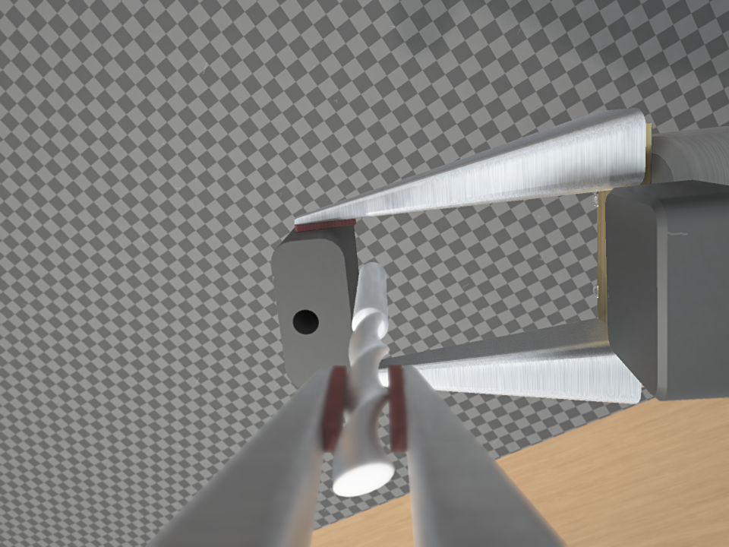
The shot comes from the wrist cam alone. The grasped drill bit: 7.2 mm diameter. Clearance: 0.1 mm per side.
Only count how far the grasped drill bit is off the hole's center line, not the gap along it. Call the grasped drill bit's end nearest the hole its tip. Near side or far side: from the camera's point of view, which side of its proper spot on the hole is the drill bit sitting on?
Near side
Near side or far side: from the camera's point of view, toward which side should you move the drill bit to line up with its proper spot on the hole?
Far side
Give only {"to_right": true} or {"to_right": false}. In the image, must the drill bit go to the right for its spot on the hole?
{"to_right": false}
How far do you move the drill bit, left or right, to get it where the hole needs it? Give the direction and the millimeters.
15 mm left
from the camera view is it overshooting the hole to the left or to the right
to the right
